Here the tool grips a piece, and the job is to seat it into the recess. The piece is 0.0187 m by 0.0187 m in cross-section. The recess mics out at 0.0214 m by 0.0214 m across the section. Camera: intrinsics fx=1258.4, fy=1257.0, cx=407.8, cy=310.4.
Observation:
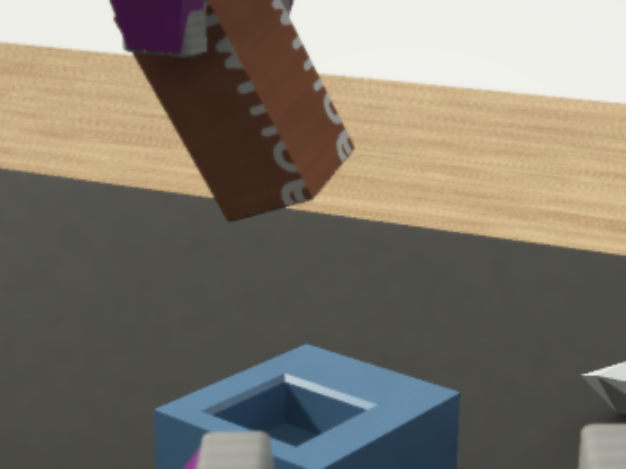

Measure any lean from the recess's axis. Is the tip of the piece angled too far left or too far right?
Too far right
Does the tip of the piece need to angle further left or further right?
Further left
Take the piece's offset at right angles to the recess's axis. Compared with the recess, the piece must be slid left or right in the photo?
Left
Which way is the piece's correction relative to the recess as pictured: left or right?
Left
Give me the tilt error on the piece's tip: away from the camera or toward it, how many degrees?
Away from the camera, 4°
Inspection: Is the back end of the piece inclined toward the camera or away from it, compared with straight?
The back end is inclined 4° toward the camera.
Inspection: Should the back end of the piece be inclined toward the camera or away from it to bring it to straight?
The back end should be inclined 4° away from the camera.
